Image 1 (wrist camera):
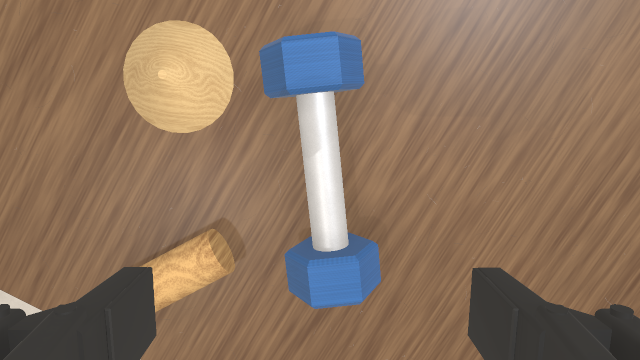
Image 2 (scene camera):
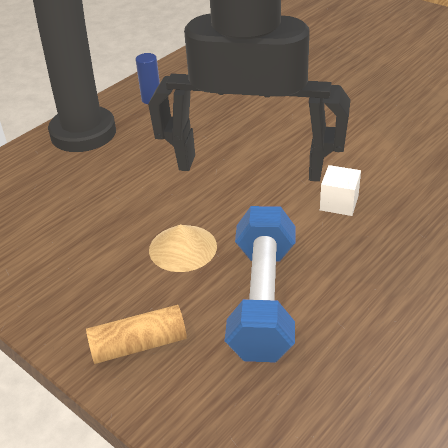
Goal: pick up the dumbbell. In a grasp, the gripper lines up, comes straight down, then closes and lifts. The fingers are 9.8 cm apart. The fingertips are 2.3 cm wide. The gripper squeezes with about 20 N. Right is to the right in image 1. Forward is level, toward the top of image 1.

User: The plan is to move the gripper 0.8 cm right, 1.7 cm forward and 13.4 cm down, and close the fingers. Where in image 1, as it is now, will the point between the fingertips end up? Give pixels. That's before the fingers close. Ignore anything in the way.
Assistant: [325, 177]

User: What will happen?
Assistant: The fingers miss it, and close on air.

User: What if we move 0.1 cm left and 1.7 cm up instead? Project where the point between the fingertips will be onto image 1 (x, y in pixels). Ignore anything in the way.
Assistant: [311, 329]

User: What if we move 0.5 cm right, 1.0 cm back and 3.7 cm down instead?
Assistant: [326, 284]

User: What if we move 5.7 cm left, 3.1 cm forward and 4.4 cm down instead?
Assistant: [169, 179]

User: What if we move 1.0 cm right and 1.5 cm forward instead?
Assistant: [344, 256]

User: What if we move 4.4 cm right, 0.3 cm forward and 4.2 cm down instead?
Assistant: [420, 248]

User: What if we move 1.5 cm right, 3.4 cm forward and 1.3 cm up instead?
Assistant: [369, 204]

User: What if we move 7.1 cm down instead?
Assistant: [313, 234]
